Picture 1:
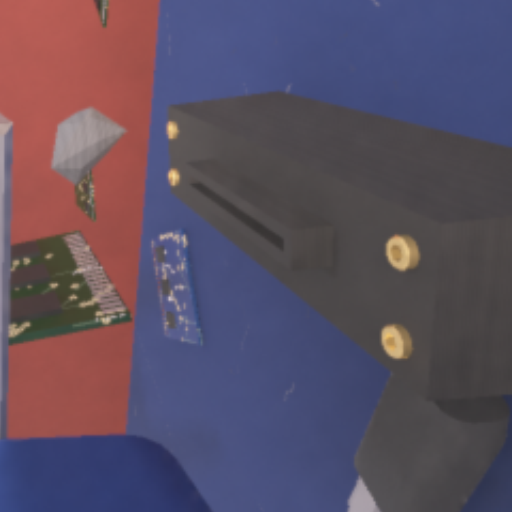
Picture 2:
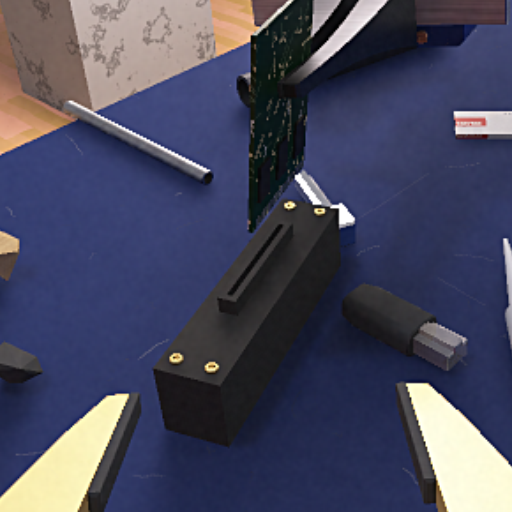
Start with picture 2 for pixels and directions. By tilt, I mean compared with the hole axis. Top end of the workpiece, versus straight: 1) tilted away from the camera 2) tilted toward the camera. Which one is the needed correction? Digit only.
1
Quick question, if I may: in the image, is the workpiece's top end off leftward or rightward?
It is off 6° rightward.
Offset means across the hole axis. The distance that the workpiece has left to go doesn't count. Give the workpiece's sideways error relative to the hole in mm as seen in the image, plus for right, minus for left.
+8.8 mm
